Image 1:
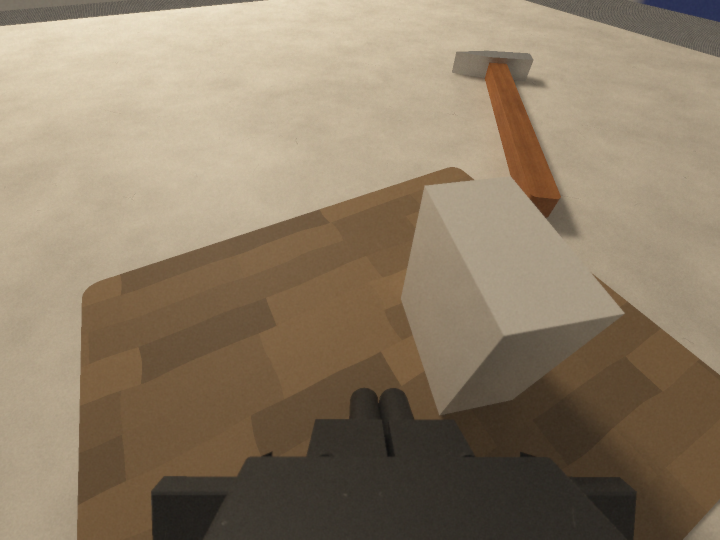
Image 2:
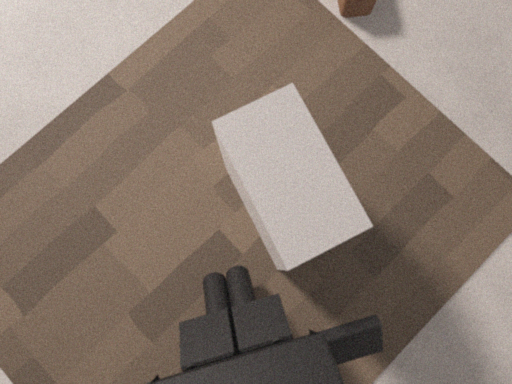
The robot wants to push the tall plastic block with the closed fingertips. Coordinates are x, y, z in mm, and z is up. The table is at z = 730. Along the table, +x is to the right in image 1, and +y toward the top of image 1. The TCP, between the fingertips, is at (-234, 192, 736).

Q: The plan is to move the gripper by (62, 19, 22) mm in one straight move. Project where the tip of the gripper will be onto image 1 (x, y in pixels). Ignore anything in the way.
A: (530, 343)

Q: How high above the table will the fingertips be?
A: 28 mm

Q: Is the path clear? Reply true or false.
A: false

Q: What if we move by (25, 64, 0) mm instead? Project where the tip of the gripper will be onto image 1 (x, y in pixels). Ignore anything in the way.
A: (419, 285)

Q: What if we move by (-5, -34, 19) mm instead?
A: (369, 504)

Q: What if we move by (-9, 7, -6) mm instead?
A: (356, 393)
